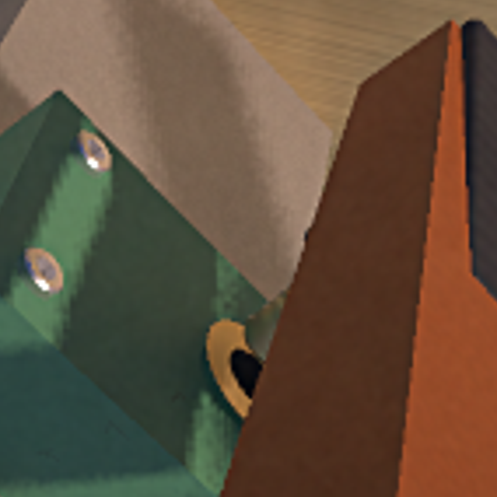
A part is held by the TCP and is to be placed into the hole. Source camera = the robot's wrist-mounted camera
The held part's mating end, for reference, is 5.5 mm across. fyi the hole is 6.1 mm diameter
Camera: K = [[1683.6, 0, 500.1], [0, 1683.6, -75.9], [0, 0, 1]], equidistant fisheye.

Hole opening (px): [251, 377]
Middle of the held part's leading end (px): [258, 348]
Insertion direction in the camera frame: [-0.79, 0.57, 0.23]
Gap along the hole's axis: 3 mm
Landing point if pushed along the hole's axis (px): [237, 361]
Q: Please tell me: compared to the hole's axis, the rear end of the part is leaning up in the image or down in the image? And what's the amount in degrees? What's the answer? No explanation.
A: Up, 4.2 degrees
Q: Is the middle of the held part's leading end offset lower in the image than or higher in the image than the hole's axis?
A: Higher
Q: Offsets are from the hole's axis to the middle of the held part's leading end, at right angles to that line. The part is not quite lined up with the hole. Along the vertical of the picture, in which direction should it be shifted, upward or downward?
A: Downward
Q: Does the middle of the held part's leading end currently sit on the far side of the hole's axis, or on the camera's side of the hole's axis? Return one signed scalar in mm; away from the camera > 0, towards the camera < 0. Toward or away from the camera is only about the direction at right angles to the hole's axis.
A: -1
